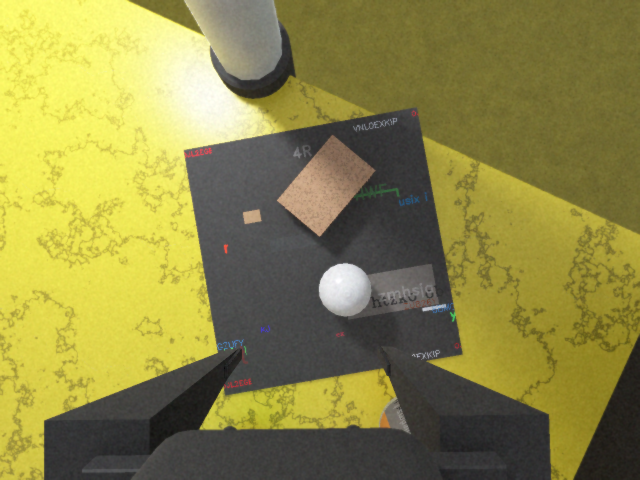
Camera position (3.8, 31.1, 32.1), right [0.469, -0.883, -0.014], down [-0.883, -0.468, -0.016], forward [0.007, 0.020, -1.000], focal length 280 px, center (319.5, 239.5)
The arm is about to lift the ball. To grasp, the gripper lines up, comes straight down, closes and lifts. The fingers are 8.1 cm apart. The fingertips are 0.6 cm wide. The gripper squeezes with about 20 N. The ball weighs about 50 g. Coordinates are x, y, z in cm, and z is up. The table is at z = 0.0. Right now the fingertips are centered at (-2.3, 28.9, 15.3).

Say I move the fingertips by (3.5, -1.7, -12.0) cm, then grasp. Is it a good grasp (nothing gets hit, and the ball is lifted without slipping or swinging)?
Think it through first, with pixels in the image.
Open fingertips: (307, 285) and (386, 284)
Their height above the table: 3.2 cm
Way in: clear.
The fingers overlap it by 2.2 cm from their tips.
Width at the pads: 5.1 cm
Once gripped, the pads press on it about 15° from head-on.
Weight: about 50 g
Center of mass: (345, 289), 0.6 cm horizontally from the middle of where it's gripped
The pads can hold that.
Answer: Yes.

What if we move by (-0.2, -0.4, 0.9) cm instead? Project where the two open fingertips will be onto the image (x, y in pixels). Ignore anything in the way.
(241, 366) and (384, 364)

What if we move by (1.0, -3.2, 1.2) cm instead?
(294, 373) and (441, 371)
